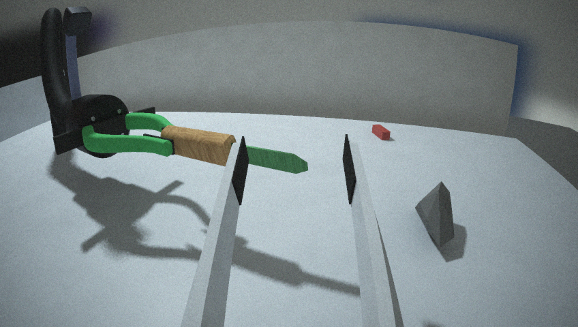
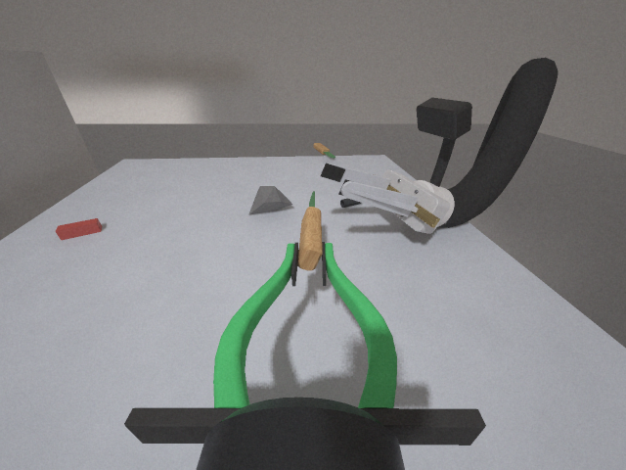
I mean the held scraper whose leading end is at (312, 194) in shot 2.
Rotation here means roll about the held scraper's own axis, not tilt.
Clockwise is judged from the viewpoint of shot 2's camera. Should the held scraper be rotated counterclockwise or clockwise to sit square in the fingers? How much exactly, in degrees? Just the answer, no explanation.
21° counterclockwise
